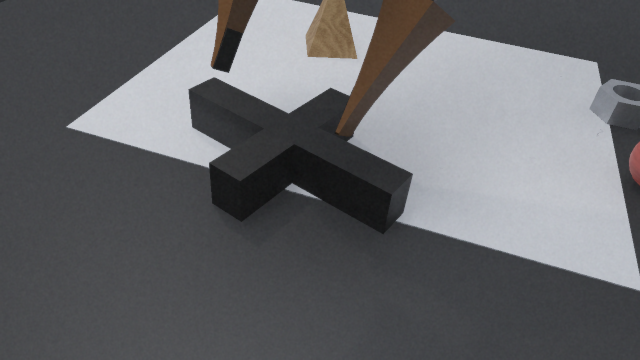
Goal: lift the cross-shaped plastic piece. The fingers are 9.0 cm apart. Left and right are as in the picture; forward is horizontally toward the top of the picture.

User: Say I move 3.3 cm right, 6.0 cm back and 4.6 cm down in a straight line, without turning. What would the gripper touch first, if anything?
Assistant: The cross-shaped plastic piece
